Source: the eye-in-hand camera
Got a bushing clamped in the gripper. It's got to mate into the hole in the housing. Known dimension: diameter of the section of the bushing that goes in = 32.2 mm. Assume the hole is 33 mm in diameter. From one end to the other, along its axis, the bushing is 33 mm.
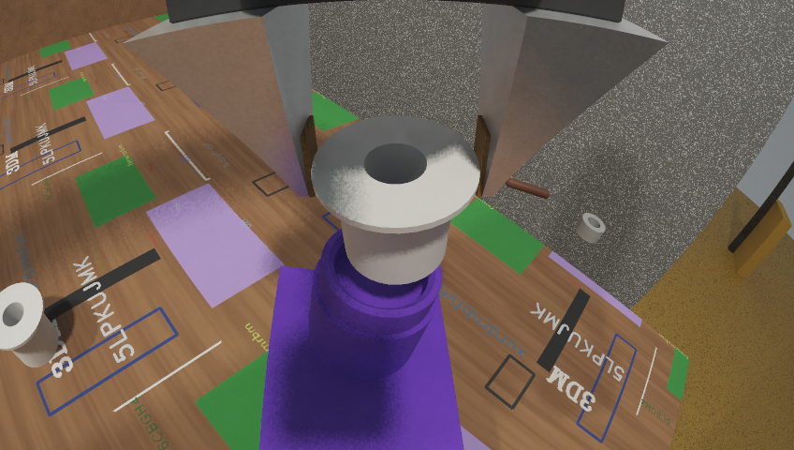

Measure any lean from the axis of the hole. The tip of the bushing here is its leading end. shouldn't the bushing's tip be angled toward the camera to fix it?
yes

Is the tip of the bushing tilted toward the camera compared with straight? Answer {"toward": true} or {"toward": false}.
{"toward": false}

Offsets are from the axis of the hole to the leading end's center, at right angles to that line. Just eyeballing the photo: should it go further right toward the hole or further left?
It should go further left.

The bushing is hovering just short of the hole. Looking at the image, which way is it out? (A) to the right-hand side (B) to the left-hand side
A

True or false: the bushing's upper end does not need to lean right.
false

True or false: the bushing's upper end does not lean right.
true
